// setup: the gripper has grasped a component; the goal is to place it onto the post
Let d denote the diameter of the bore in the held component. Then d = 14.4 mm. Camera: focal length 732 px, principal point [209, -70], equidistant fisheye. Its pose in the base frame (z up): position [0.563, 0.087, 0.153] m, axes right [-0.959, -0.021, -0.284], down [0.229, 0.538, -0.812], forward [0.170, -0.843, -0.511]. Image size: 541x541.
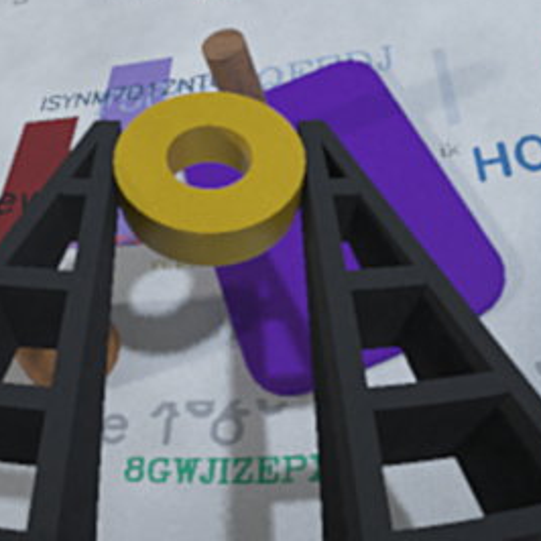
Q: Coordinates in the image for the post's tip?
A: [222, 43]

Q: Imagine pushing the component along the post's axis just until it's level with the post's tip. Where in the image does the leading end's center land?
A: [224, 223]

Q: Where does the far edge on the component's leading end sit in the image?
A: [187, 130]

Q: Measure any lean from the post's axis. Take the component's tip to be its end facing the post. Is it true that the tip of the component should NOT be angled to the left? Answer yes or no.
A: yes

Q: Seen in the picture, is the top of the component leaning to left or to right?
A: right

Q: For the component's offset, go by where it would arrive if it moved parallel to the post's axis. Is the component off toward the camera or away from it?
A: toward

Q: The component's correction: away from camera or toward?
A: Away from the camera.

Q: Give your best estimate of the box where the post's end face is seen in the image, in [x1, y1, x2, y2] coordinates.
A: [201, 28, 244, 59]

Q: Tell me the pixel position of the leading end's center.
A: [209, 192]

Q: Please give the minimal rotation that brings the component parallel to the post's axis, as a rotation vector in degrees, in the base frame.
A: [-2, 16, 0]

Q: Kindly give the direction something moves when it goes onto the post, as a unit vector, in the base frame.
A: [0.00, 0.00, -1.00]

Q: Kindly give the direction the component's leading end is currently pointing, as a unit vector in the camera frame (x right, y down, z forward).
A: [0.00, 0.86, 0.51]

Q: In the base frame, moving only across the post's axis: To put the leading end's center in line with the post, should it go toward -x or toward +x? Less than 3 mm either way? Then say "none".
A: none

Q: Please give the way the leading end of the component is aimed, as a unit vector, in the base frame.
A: [0.28, 0.03, -0.96]

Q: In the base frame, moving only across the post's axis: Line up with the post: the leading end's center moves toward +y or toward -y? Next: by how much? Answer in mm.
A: 51.2 mm -y

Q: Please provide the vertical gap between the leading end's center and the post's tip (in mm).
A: 10.0

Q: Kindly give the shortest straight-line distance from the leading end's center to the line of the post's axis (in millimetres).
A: 51.2
